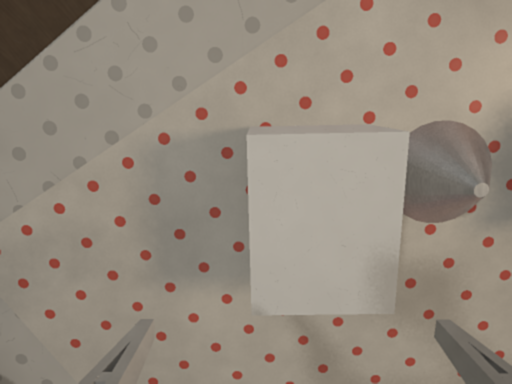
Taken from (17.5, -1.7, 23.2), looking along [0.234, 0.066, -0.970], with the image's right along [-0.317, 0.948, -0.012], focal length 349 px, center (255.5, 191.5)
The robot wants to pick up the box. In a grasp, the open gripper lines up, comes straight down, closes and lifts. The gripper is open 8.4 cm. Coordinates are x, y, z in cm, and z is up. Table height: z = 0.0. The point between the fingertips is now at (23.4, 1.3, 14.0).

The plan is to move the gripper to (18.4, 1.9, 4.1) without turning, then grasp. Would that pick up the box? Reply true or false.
true

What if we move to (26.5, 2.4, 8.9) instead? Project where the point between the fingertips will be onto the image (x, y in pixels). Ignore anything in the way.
(282, 321)

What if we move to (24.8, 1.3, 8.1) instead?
(272, 274)
